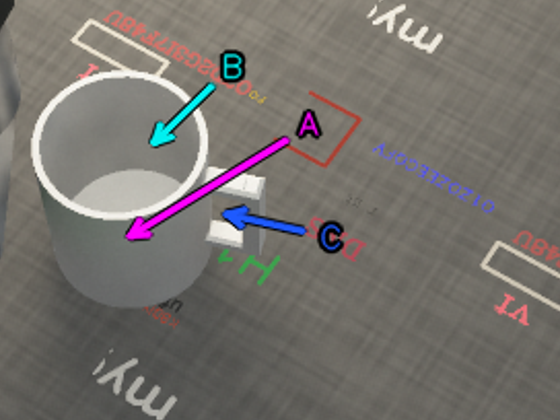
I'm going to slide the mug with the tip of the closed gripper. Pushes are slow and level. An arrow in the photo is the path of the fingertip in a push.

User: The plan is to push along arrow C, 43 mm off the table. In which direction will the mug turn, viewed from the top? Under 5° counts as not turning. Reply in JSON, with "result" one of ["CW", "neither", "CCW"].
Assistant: {"result": "neither"}

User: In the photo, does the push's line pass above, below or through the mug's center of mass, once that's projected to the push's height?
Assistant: Through it

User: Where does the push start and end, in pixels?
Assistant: From (302, 230) to (227, 214)
